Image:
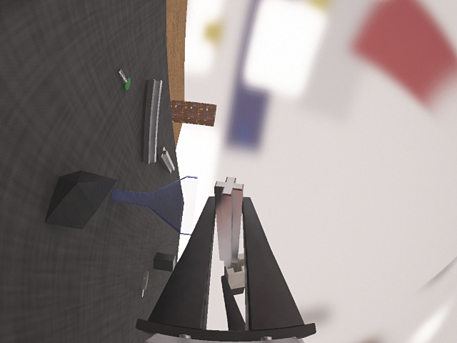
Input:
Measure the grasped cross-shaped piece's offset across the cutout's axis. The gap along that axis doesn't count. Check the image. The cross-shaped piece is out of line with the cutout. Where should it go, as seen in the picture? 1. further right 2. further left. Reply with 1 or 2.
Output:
1
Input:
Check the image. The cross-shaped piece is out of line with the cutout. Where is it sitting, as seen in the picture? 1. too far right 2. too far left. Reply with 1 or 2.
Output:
2
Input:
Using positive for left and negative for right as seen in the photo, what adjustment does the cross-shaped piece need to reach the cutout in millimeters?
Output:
-8.8 mm
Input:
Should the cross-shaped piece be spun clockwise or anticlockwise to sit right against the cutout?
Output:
anticlockwise
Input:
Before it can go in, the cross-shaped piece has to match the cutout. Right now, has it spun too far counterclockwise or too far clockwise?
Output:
clockwise
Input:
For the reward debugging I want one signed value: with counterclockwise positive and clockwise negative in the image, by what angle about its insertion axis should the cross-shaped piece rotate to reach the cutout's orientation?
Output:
22°
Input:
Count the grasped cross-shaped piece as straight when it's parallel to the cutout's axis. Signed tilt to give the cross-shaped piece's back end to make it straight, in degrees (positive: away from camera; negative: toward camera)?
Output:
+2°
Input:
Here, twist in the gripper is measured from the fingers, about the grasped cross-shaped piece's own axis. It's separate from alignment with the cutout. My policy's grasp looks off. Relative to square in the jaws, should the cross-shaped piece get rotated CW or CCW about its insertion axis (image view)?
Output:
CCW
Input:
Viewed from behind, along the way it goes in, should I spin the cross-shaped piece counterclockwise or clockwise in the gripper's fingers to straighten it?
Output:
counterclockwise
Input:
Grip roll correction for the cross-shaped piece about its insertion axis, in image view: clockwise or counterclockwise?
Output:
counterclockwise
